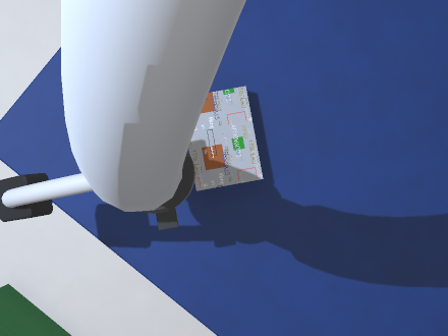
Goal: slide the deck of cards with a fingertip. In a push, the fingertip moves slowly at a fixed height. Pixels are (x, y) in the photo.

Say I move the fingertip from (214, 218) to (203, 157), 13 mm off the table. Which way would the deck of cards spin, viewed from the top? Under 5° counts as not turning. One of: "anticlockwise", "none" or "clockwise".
clockwise
